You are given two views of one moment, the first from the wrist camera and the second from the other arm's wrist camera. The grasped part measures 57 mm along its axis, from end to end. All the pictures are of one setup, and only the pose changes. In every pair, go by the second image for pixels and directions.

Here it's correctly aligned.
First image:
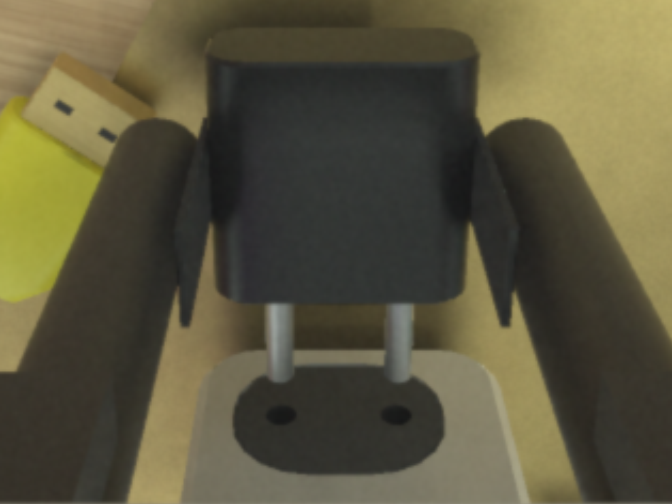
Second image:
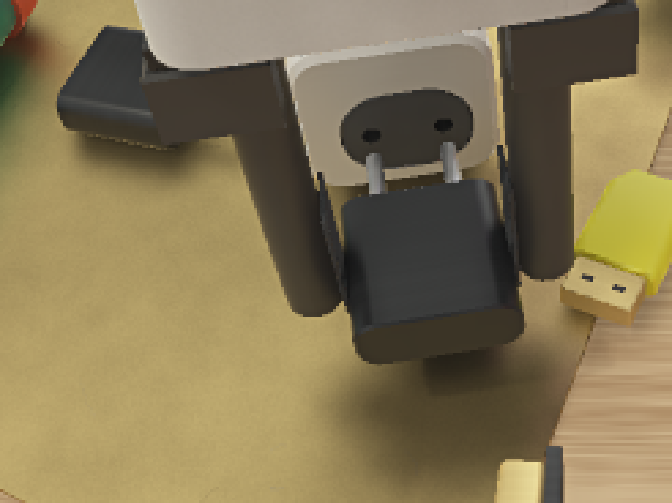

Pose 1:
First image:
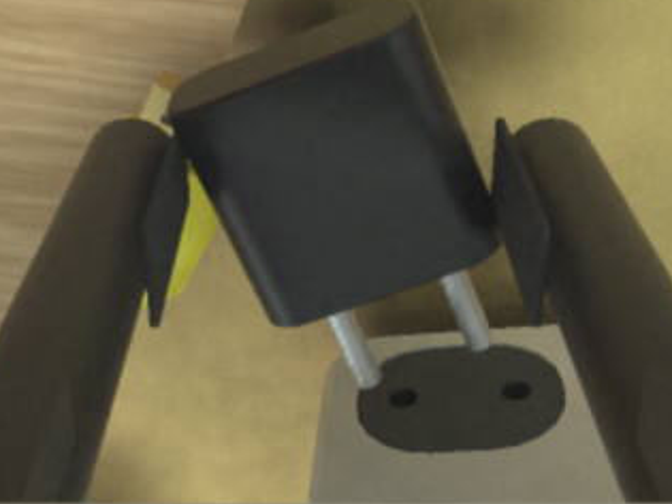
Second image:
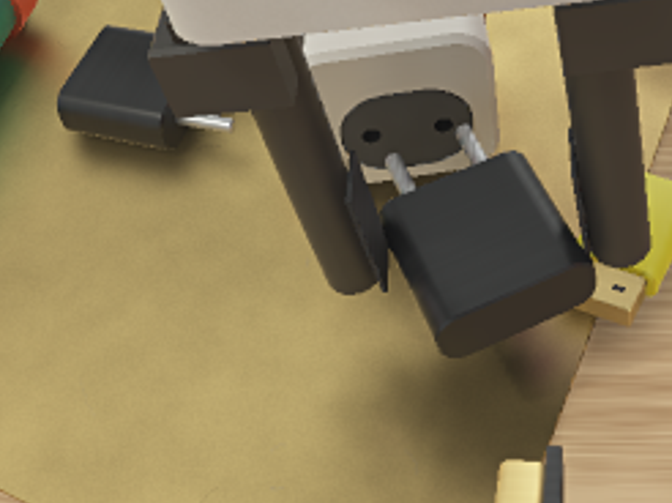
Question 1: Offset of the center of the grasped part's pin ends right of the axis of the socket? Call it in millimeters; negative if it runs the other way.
+5
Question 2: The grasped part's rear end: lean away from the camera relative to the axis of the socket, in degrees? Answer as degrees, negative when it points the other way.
-1
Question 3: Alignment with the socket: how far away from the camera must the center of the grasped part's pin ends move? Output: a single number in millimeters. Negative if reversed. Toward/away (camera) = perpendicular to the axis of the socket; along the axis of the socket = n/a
+5
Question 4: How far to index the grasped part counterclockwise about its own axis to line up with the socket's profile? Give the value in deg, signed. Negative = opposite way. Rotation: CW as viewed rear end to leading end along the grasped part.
-5
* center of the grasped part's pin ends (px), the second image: [427, 144]

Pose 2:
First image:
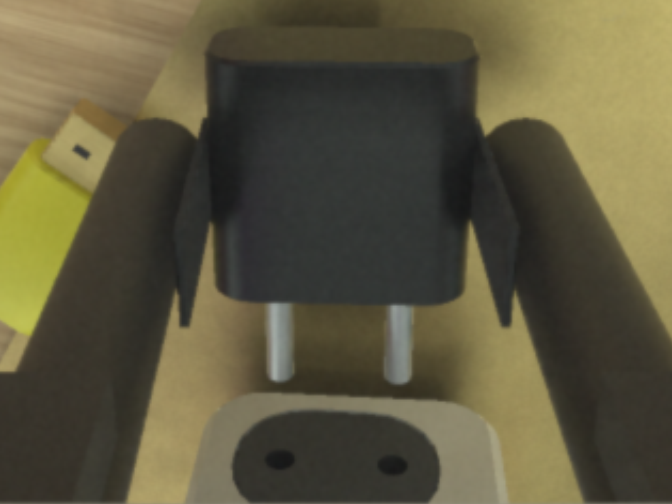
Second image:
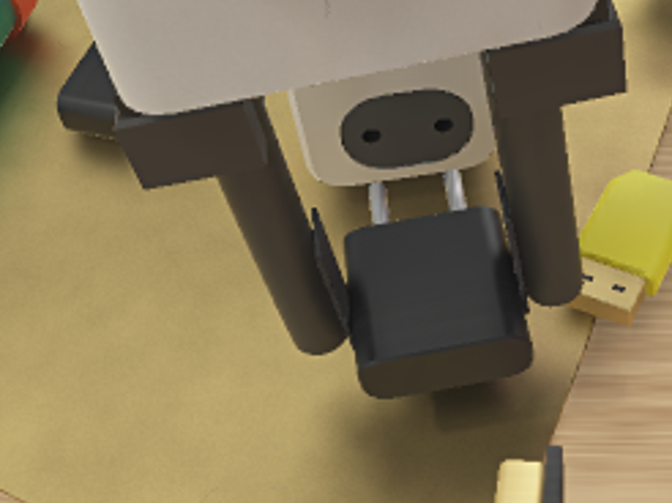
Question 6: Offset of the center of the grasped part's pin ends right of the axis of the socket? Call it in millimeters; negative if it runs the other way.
0
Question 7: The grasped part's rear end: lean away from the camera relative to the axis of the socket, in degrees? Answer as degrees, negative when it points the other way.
-1
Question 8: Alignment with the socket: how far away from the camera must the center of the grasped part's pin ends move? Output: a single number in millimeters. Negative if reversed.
0
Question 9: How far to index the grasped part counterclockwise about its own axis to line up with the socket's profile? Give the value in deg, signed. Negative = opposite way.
-2
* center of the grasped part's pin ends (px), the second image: [414, 180]

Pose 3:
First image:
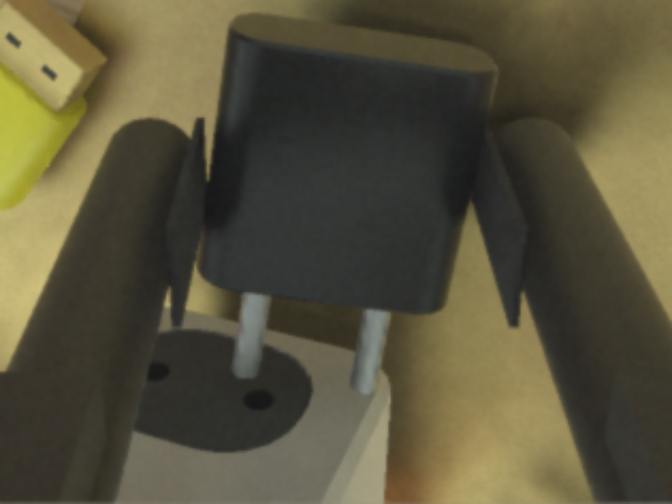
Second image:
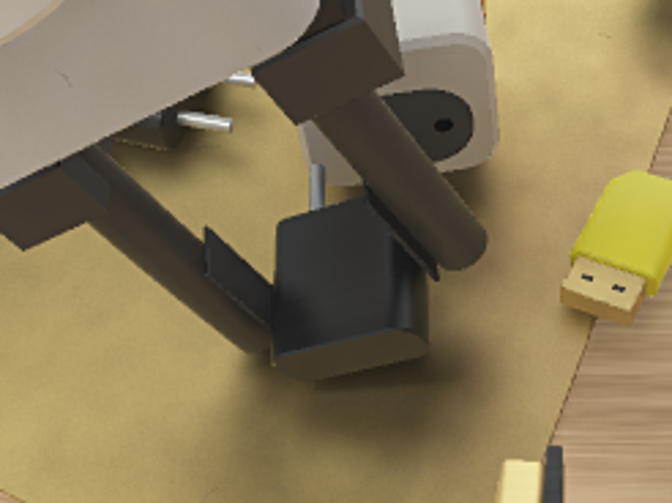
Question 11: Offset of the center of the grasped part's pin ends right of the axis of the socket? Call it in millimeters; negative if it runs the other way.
-16
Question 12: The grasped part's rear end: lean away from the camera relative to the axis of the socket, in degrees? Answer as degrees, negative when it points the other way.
+7
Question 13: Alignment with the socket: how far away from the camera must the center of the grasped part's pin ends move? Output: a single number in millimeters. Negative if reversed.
-4
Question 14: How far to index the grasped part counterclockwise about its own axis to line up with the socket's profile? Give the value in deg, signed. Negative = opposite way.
-21
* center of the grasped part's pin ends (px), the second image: [349, 157]

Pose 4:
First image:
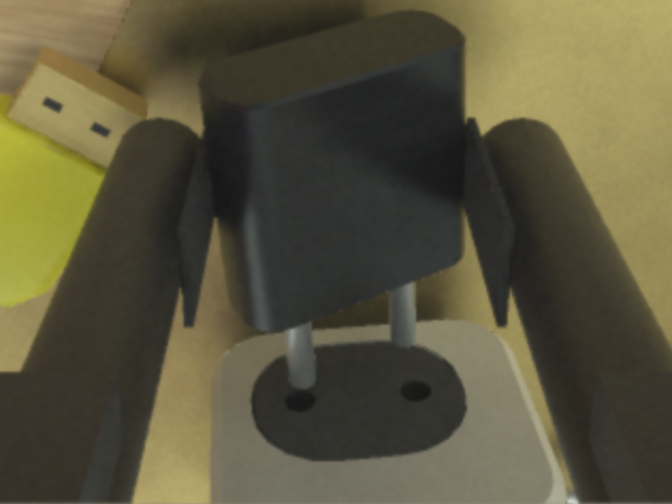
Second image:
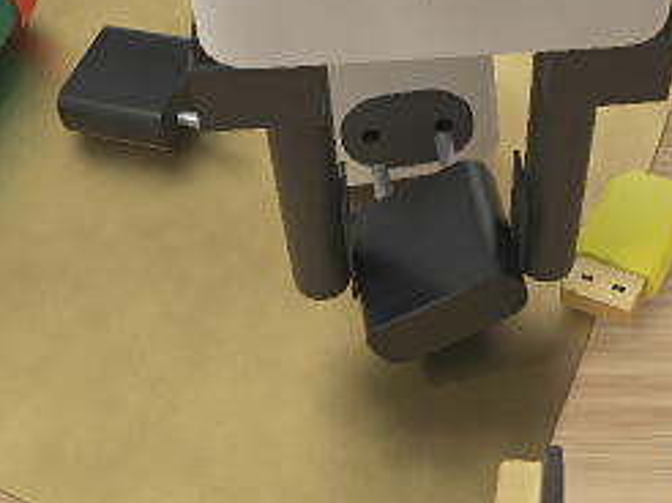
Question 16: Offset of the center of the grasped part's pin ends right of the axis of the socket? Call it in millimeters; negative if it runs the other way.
0
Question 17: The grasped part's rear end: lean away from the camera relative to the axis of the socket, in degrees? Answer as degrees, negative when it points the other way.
-3
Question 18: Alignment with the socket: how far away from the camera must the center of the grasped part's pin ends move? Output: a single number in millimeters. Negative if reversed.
-5
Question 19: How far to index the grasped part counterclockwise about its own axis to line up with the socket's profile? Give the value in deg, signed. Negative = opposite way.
-21
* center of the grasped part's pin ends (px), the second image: [410, 152]

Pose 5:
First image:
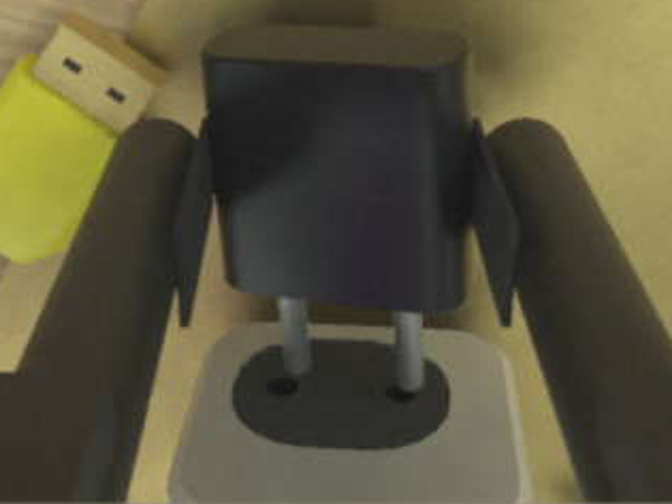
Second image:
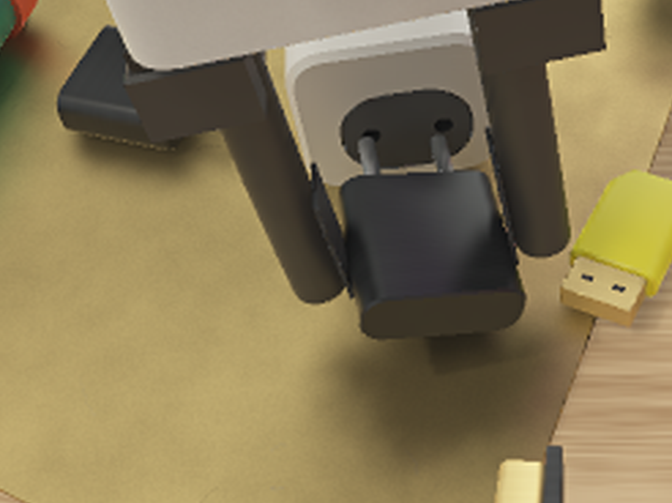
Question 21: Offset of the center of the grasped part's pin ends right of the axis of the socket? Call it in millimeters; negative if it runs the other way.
-2
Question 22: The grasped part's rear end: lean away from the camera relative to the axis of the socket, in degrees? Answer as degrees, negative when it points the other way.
0
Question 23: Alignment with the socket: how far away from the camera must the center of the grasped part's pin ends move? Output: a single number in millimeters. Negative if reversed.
-2
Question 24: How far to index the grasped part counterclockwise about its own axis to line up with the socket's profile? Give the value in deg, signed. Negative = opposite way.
+13
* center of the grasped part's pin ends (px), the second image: [401, 140]
